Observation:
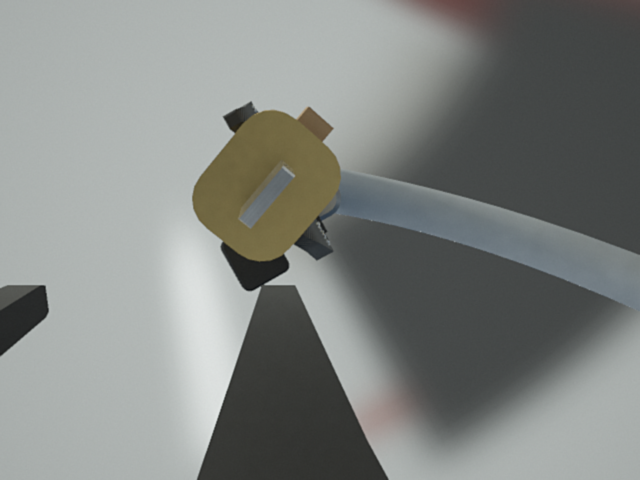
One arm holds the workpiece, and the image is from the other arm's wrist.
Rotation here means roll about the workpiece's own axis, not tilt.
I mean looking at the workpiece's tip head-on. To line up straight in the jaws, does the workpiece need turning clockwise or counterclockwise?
Clockwise
